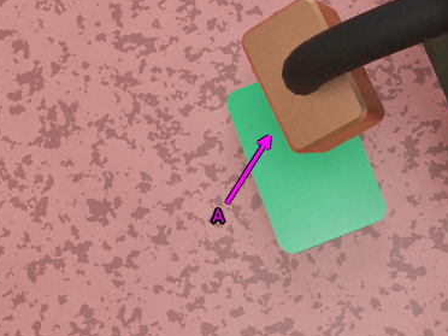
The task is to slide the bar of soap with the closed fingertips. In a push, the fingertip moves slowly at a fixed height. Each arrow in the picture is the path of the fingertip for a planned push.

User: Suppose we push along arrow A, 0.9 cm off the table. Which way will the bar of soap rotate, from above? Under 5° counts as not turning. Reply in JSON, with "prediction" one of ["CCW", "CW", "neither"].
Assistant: {"prediction": "CW"}
